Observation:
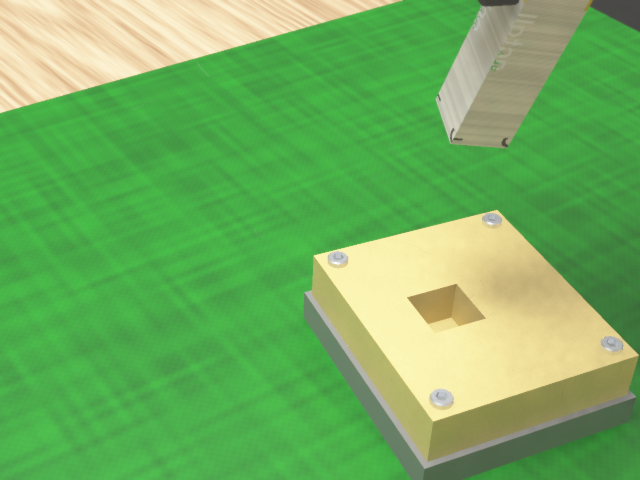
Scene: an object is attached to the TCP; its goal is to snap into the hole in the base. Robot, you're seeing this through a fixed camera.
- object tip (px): [470, 123]
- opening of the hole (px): [445, 307]
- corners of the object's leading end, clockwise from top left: [435, 99], [490, 104], [506, 148], [450, 144]
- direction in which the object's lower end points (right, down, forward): [-0.28, 0.63, 0.73]
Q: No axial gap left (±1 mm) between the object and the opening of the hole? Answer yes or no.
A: no
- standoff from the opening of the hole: 62.7 mm
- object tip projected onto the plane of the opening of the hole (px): [444, 309]
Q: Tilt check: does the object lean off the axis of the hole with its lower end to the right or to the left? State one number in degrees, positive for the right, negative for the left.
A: -16
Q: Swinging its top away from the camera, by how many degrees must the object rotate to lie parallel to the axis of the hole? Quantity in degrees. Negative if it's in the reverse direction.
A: 9
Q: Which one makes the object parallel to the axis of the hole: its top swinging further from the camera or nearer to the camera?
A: further
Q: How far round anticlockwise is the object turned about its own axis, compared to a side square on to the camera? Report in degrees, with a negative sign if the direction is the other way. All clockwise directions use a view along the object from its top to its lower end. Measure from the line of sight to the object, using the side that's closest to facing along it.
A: 34
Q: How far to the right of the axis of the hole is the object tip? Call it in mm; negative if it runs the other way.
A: -0.4
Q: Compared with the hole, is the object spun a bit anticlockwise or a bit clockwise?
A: clockwise
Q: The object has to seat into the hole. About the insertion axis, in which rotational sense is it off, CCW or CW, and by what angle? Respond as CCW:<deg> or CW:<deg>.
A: CW:12
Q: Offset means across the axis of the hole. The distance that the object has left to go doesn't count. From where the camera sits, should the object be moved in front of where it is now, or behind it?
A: behind
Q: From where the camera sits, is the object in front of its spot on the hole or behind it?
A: in front
